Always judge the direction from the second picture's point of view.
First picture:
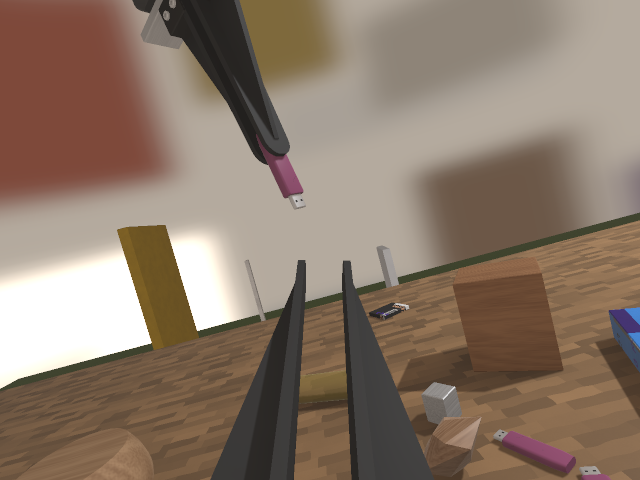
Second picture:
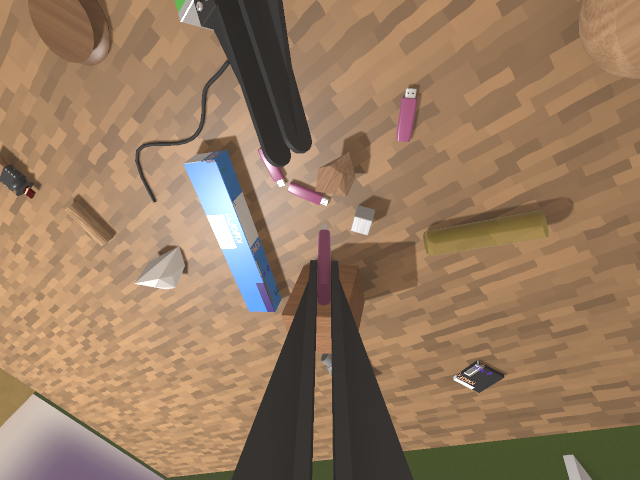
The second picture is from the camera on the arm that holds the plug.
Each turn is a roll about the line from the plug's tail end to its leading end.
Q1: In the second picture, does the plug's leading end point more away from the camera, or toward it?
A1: Away
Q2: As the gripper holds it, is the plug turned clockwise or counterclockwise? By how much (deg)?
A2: 0°
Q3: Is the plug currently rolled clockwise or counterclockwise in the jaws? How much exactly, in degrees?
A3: 0°
